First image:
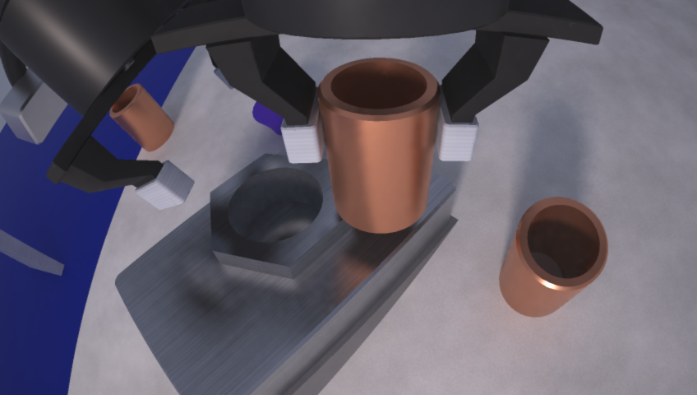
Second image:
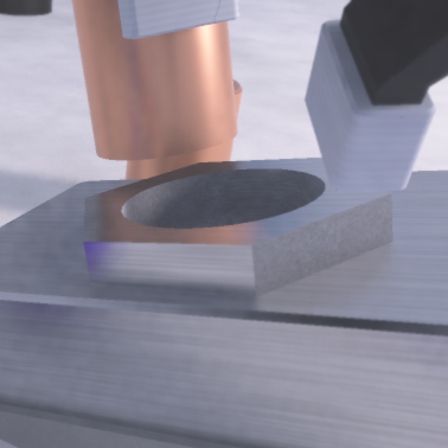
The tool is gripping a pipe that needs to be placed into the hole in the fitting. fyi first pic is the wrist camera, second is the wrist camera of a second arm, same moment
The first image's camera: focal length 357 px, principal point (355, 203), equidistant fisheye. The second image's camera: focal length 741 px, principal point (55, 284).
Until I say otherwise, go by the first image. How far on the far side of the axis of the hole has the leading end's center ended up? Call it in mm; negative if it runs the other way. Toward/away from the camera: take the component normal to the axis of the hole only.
-11
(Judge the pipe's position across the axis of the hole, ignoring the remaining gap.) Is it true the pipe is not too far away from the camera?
Yes
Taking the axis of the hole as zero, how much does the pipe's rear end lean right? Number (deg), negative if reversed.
0
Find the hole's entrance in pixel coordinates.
(274, 201)
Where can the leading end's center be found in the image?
(380, 195)
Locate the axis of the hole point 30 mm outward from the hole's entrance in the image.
(256, 146)
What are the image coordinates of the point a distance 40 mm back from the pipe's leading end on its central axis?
(379, 108)
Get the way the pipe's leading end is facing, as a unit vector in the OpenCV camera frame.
[0.06, 0.65, 0.75]
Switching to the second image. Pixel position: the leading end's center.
(165, 141)
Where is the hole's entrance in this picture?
(220, 195)
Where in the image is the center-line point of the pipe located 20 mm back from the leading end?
(155, 62)
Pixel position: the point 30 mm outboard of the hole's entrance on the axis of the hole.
(204, 45)
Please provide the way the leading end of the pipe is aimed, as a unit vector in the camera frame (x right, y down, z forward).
[0.18, 0.92, 0.35]
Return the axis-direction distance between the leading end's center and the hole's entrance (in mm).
4 mm
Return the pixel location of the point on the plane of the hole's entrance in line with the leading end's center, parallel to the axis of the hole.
(167, 158)
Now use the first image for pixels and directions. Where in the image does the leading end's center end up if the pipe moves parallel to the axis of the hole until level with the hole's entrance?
(380, 202)
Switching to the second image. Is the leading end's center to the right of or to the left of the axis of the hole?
left
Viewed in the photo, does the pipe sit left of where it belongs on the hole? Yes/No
Yes
